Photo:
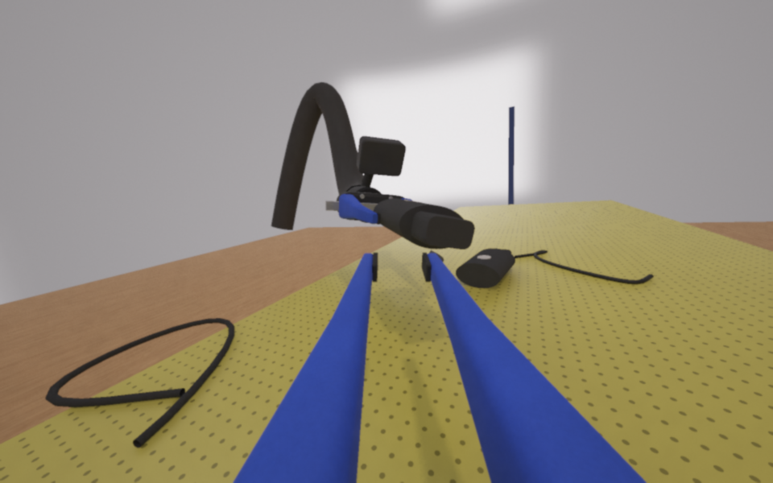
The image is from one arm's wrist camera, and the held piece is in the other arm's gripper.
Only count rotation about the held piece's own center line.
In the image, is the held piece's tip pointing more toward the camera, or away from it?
Toward
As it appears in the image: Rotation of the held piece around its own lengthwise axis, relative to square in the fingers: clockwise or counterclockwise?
Clockwise
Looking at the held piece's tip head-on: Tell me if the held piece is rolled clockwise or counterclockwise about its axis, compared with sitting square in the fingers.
Clockwise
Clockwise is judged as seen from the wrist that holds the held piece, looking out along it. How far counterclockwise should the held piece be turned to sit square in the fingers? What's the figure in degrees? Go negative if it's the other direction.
-6
